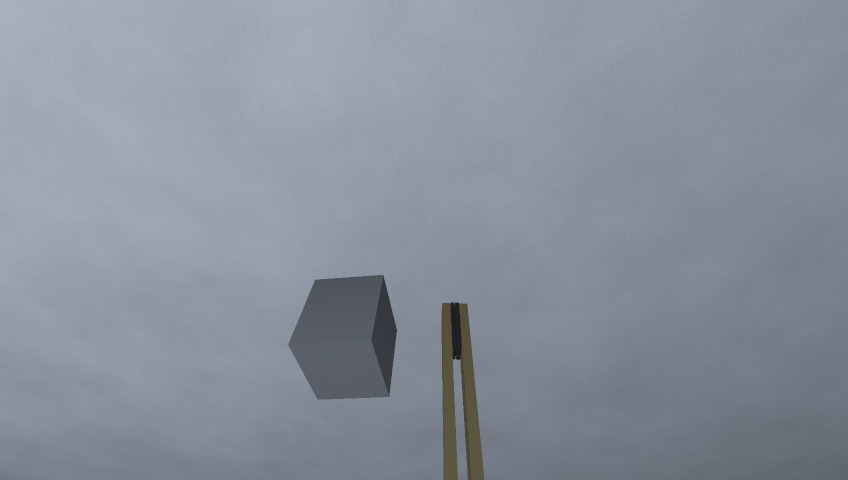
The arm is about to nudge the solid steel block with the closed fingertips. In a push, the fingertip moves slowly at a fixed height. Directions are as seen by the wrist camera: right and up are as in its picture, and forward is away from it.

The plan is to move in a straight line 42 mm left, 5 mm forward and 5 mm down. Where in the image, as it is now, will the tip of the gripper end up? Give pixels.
(358, 317)

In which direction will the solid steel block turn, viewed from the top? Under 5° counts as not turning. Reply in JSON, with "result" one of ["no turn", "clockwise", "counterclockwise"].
{"result": "counterclockwise"}
